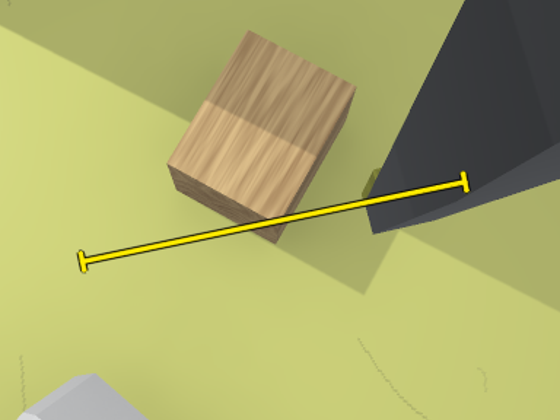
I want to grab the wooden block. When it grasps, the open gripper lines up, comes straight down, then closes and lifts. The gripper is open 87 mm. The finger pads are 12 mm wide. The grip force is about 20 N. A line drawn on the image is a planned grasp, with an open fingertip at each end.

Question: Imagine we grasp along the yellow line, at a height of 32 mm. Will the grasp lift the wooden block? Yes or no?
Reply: No
